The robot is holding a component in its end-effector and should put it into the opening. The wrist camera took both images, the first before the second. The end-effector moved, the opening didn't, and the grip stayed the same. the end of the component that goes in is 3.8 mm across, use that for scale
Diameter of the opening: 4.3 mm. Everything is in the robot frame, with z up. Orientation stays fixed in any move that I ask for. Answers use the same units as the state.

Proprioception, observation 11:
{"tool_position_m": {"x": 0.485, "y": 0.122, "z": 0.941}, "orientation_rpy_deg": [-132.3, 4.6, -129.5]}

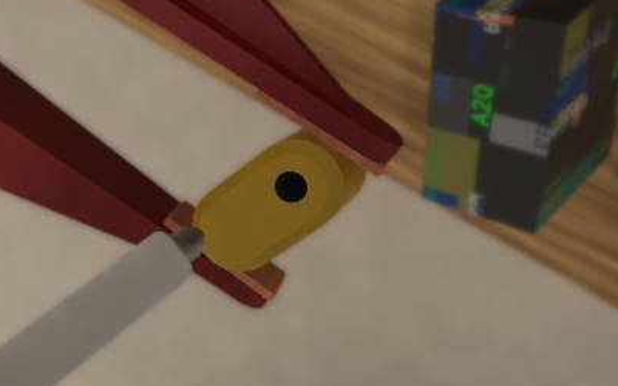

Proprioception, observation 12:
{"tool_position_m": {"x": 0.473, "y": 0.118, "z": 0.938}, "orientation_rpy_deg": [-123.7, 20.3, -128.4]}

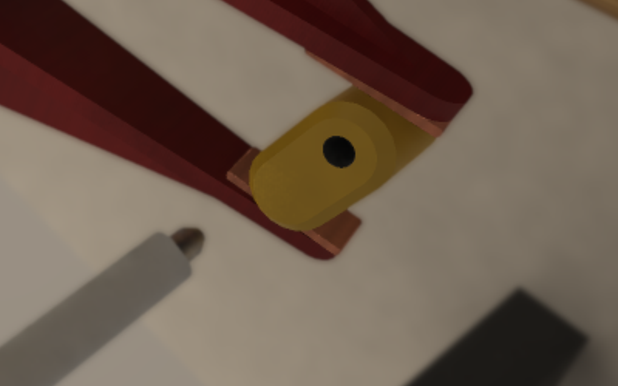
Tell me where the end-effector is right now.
{"x": 0.473, "y": 0.118, "z": 0.938}

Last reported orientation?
[-123.7, 20.3, -128.4]
